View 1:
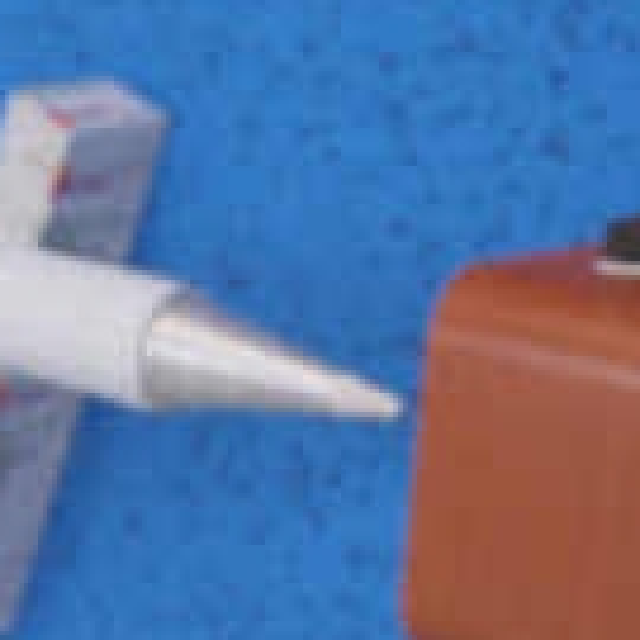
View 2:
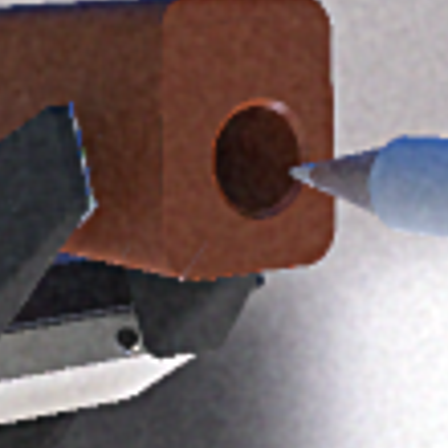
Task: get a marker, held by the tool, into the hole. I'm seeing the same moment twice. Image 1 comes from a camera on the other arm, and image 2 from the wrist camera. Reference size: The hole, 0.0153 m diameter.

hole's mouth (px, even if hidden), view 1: (529, 417)
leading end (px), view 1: (401, 410)
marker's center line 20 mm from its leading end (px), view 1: (210, 358)
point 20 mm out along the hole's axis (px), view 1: (317, 363)
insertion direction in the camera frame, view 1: [0.66, 0.15, -0.74]
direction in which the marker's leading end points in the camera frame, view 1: [0.66, 0.15, -0.74]
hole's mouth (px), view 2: (261, 158)
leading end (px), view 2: (294, 172)
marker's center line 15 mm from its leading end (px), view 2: (363, 179)
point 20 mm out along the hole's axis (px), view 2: (347, 166)
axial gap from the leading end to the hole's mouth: 10.6 mm
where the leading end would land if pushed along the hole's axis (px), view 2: (251, 167)
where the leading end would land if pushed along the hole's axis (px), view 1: (519, 442)
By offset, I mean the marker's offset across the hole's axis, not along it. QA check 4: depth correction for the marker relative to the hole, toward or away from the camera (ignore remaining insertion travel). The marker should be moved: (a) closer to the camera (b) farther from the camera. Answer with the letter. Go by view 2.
b
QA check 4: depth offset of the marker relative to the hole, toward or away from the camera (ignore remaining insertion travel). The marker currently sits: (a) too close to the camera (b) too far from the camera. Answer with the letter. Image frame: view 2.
a
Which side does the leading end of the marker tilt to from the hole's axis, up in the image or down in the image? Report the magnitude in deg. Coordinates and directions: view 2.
0 deg
